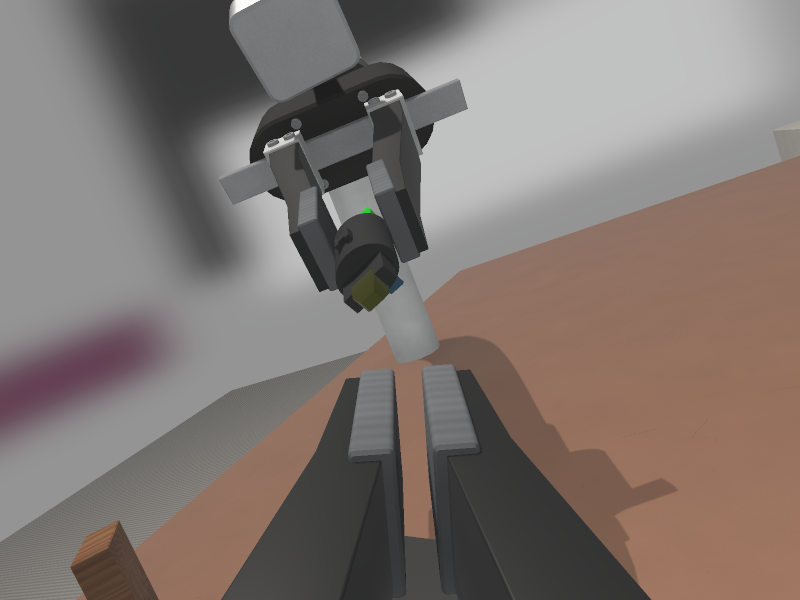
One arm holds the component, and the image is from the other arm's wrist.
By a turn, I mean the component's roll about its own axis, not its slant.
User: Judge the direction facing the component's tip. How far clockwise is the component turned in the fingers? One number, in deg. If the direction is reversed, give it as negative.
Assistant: -23
